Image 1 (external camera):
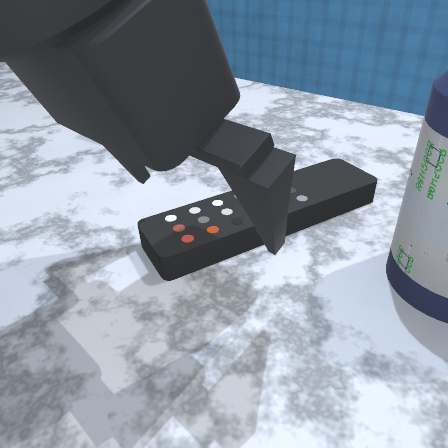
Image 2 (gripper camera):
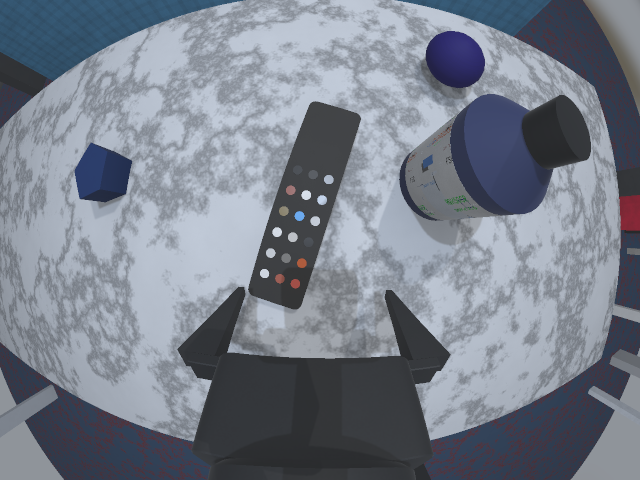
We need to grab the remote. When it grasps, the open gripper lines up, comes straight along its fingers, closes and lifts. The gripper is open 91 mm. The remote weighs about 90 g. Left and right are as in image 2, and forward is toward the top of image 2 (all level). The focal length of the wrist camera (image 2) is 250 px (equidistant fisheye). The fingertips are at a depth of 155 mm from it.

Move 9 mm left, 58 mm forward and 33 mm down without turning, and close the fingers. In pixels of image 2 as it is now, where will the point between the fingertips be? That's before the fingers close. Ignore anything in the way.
[303, 206]

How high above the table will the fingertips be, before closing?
10 mm

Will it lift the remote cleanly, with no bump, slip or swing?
Yes
